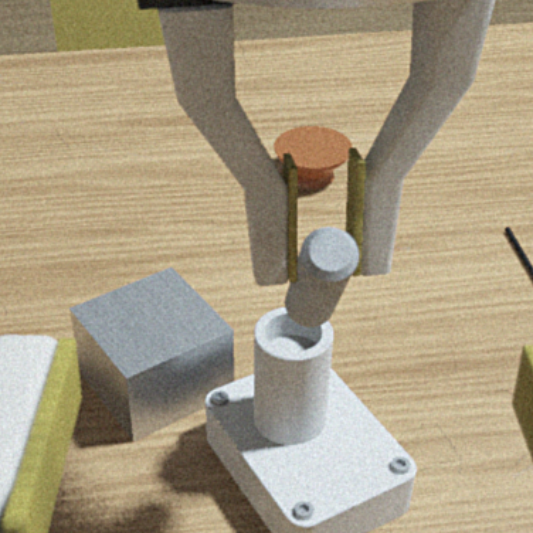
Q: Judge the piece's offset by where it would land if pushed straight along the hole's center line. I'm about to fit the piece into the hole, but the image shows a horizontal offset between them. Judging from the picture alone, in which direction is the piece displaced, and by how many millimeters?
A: Right, 4 mm.
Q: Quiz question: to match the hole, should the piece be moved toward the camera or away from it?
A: Away from it
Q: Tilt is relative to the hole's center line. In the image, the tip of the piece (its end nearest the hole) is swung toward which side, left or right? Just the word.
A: left
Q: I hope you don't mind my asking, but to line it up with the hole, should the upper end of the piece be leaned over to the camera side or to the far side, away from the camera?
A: Far side
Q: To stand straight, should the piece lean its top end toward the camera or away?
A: away
